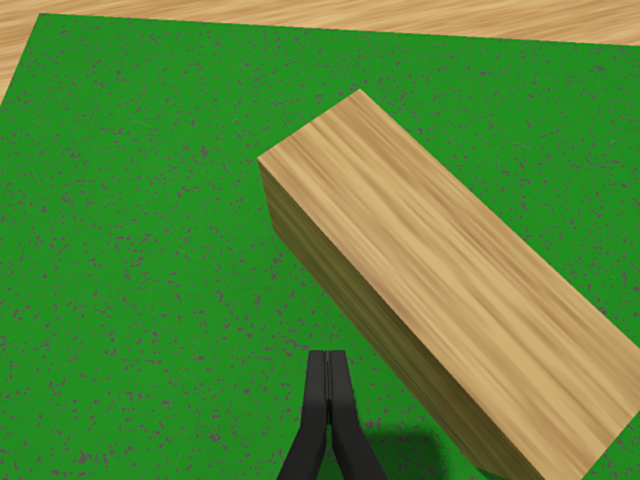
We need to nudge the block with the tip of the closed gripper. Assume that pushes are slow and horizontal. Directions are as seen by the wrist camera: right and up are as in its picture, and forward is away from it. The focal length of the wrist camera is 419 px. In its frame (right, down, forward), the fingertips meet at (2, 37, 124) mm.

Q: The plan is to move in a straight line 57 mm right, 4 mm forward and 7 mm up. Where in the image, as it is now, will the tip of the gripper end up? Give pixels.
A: (513, 336)

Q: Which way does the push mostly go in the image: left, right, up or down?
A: right

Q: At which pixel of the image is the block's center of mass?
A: (418, 284)

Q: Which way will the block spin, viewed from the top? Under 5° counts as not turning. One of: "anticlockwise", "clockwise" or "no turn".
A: anticlockwise

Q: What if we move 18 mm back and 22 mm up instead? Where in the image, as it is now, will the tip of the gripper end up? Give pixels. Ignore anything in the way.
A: (328, 297)

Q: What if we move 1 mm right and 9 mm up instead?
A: (329, 334)
